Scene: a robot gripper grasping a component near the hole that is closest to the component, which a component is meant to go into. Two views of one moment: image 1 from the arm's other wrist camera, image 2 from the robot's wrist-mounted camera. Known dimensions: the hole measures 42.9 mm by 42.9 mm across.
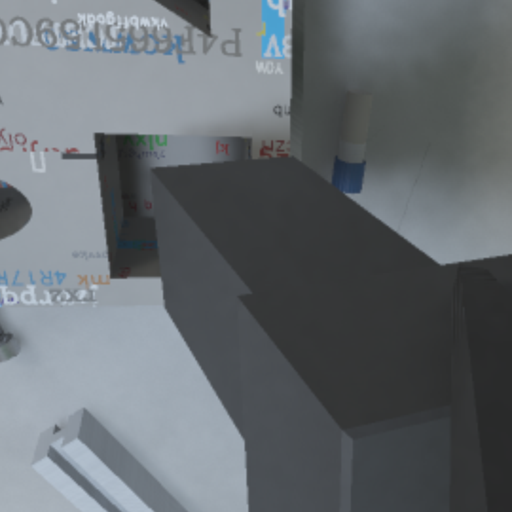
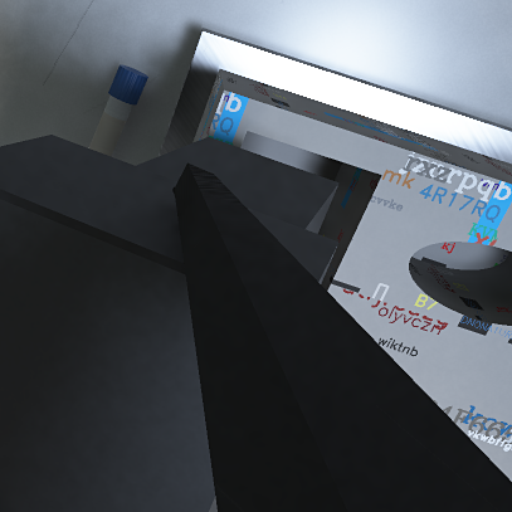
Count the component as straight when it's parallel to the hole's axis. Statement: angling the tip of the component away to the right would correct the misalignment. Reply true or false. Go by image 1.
true
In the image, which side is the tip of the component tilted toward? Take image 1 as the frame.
Left
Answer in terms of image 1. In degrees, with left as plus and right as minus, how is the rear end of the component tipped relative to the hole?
-16°
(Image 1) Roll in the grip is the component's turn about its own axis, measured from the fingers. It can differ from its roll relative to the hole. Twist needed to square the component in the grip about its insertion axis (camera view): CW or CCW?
CW
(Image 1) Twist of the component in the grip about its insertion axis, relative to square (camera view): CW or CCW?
CCW
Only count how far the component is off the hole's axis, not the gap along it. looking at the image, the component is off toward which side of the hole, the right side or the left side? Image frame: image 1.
the right side
